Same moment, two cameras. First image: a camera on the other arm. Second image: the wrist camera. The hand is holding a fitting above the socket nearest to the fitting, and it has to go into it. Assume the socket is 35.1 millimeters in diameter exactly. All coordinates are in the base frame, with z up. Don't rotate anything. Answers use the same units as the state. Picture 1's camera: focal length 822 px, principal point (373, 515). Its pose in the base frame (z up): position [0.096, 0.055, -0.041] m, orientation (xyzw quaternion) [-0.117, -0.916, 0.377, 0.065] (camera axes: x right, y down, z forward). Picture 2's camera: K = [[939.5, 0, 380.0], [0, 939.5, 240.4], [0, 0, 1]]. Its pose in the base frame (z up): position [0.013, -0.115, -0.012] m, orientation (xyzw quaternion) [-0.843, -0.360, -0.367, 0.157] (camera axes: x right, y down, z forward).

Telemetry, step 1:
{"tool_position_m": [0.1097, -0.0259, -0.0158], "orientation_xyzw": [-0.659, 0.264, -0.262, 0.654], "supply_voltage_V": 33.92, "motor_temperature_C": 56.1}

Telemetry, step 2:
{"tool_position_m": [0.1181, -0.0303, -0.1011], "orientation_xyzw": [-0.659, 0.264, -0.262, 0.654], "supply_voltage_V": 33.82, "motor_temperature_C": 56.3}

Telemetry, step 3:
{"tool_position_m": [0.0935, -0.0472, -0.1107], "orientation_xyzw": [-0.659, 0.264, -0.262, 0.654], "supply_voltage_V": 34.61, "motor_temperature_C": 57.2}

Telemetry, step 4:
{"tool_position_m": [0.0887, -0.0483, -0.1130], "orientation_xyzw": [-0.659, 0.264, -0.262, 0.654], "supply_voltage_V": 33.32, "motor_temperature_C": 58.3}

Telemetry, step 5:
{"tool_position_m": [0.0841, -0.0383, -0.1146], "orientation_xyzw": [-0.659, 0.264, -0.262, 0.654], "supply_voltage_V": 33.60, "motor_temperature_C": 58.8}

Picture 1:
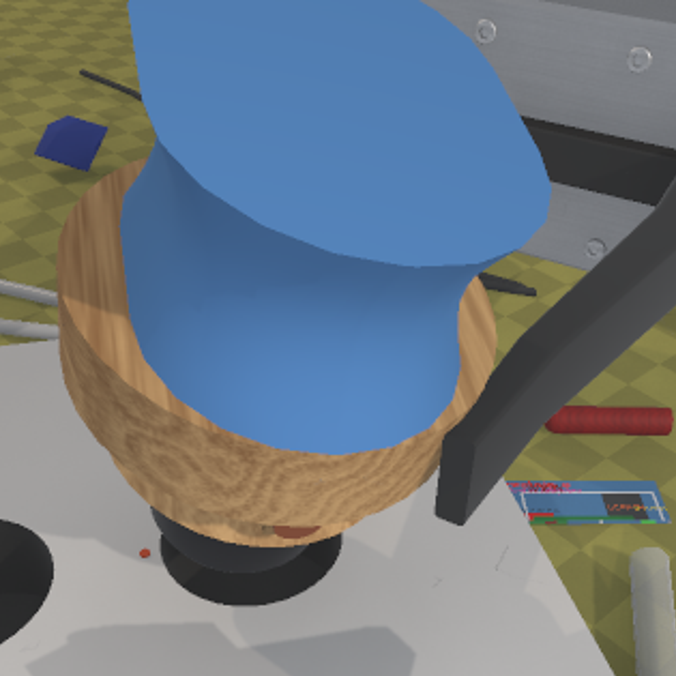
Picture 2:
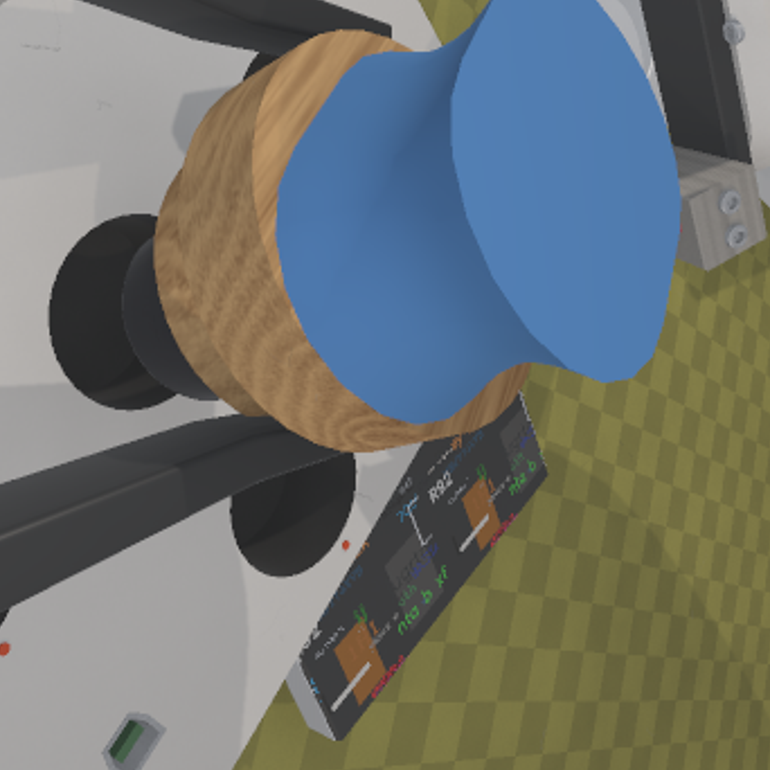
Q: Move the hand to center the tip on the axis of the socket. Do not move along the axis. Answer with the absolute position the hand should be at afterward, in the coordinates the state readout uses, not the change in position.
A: [0.0816, -0.0409, -0.1146]

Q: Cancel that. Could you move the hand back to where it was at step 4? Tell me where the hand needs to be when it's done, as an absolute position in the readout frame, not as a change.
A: [0.0887, -0.0483, -0.1130]

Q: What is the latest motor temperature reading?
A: 58.8 C
